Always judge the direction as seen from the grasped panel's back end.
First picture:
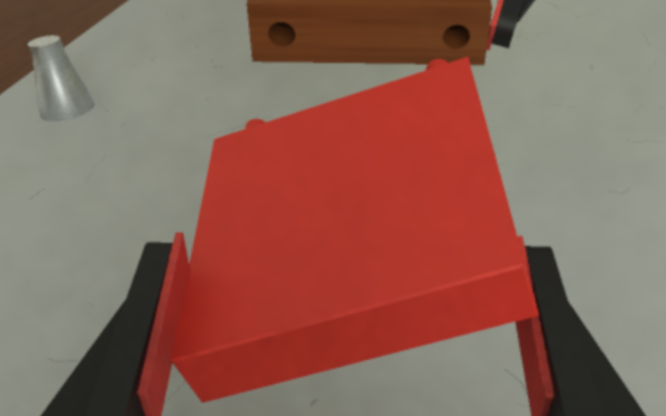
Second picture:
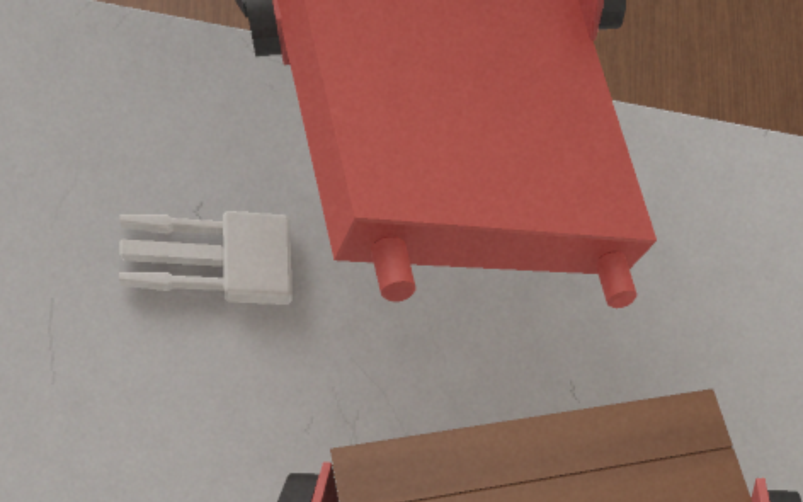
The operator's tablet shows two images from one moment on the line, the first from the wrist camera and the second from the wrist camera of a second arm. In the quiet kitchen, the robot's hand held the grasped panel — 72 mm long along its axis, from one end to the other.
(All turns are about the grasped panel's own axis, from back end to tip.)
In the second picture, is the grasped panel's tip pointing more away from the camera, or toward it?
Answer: Toward
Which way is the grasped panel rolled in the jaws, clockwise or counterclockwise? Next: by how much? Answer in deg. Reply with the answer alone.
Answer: 20° counterclockwise
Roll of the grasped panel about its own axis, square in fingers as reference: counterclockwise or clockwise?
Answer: Counterclockwise
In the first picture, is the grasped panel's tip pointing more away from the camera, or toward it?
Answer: Away
